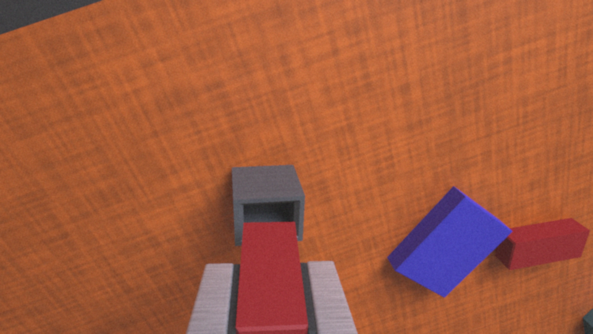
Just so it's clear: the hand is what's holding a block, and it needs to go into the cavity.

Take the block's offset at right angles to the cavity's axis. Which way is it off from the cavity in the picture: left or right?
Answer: Left

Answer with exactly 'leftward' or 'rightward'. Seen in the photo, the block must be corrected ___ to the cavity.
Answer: rightward

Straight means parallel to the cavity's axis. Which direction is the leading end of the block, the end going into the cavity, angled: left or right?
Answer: right

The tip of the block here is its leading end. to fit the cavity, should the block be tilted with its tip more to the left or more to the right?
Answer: left

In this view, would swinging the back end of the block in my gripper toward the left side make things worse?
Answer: Yes
